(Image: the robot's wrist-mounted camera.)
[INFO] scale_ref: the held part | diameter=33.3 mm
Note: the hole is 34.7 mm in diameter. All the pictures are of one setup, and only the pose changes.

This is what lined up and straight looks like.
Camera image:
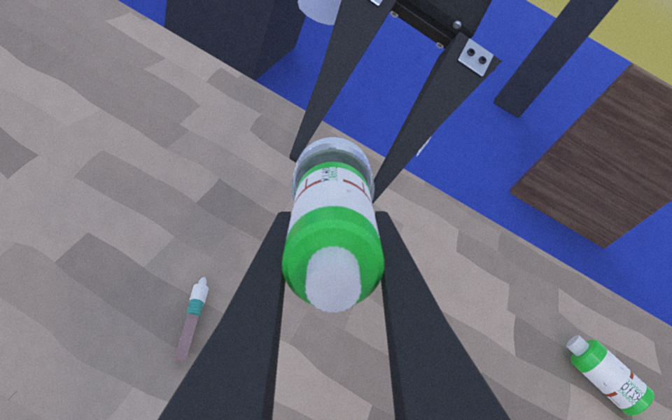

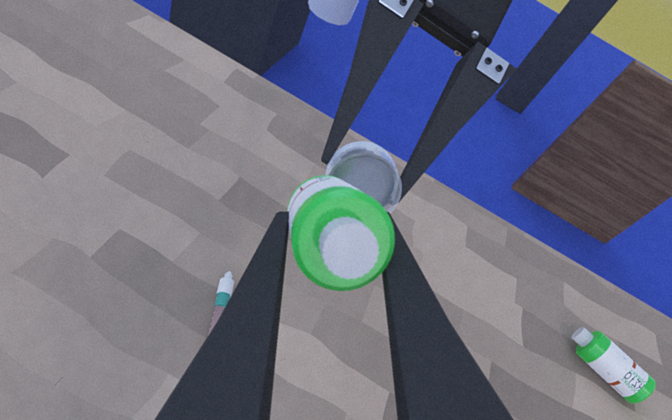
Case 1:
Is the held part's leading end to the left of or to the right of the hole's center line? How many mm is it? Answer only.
20 mm left
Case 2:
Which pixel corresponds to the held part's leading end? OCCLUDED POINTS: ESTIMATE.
(323, 211)
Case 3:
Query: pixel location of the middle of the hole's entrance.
(363, 190)
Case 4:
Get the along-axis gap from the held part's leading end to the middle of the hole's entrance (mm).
28

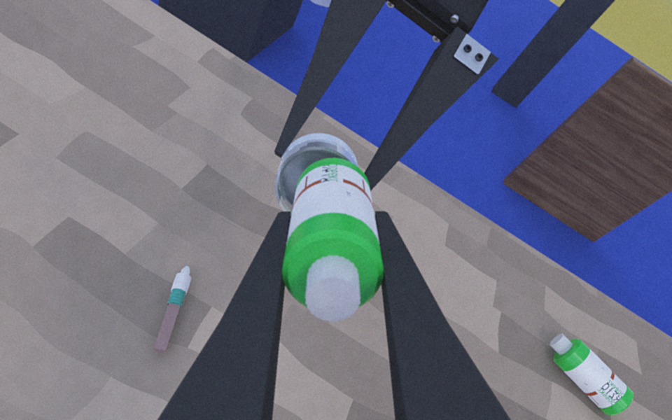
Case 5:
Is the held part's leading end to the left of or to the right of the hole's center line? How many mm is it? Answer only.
7 mm right
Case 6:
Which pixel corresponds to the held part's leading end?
(333, 190)
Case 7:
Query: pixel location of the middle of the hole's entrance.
(317, 188)
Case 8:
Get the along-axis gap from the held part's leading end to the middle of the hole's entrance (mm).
2

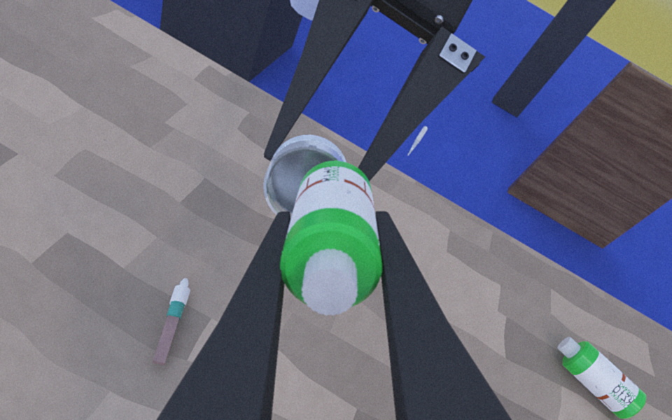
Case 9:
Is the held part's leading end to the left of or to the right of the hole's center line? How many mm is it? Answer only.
13 mm right
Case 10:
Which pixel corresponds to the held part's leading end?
(335, 194)
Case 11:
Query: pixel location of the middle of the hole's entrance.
(306, 188)
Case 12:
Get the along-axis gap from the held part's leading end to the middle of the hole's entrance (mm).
2

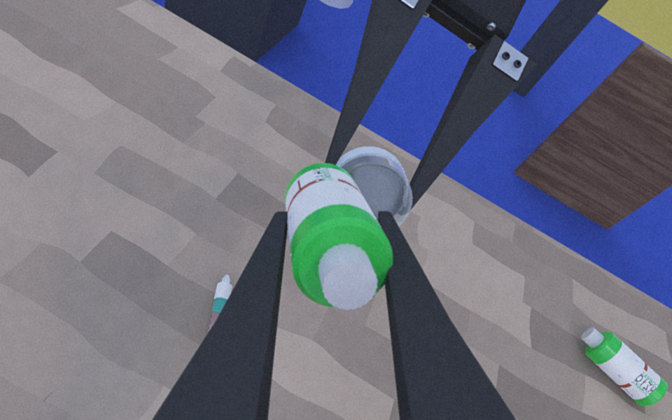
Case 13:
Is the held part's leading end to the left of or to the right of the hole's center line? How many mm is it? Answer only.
23 mm left
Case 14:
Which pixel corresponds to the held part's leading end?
(321, 196)
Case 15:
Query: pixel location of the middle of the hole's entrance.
(370, 201)
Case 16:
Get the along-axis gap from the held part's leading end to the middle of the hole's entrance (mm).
5

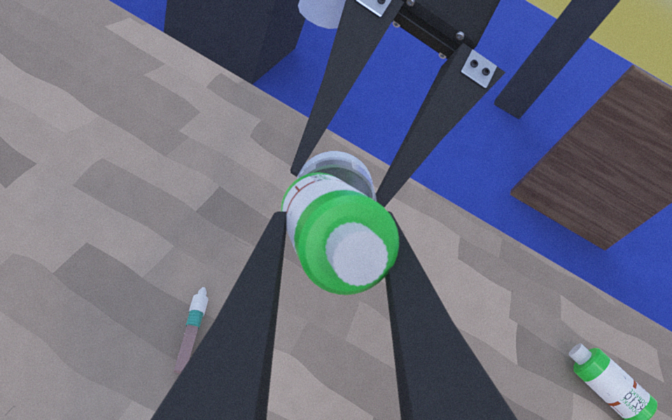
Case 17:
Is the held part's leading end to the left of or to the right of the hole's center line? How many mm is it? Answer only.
8 mm left
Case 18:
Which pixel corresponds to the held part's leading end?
(316, 208)
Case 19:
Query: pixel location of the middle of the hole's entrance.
(334, 205)
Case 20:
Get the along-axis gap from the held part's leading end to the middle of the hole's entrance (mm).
4

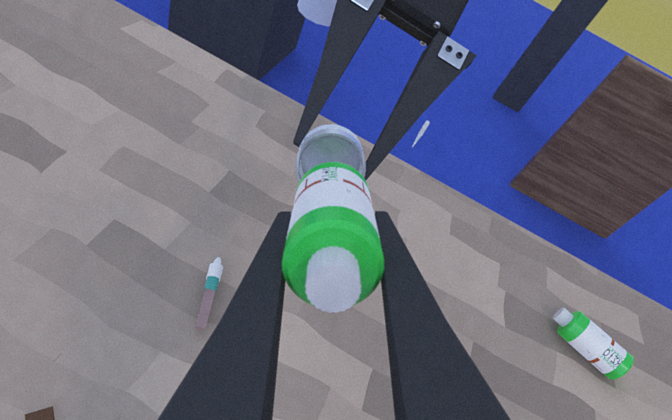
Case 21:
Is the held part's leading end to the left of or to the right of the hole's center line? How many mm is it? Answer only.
1 mm right
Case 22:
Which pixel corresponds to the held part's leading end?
(332, 195)
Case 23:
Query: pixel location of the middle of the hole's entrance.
(330, 167)
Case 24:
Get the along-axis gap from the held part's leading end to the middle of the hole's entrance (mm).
50
